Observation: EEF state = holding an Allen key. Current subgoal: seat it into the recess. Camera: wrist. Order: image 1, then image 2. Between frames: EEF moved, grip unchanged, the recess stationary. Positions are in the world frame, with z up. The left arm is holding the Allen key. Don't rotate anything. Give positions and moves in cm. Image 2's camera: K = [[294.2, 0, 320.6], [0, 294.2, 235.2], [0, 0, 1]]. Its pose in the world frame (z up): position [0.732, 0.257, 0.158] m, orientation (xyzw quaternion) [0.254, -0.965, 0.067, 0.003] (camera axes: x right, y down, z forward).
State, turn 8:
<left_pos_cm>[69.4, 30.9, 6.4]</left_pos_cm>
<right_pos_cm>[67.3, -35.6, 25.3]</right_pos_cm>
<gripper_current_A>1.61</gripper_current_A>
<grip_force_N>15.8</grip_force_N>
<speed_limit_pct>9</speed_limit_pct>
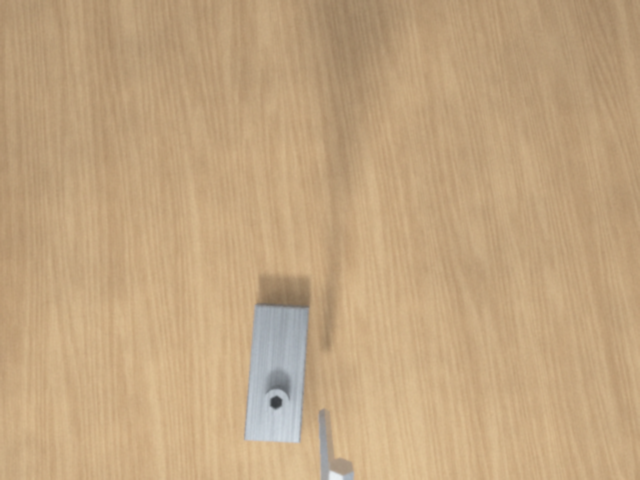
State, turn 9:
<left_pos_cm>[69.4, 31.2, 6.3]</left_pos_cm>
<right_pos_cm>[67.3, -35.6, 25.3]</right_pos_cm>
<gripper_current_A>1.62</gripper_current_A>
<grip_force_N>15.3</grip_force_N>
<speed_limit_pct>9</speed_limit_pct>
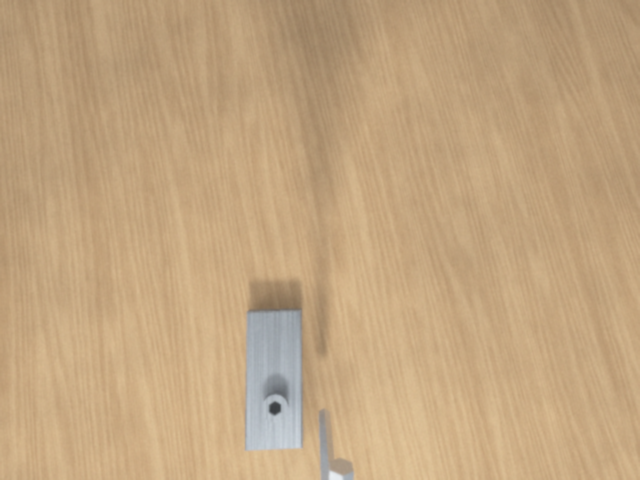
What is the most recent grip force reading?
15.3 N
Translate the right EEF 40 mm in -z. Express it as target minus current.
[0.0, 0.0, -4.0]
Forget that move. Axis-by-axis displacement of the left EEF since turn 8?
[0.0, 0.3, -0.1]
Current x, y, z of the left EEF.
[69.4, 31.2, 6.3]
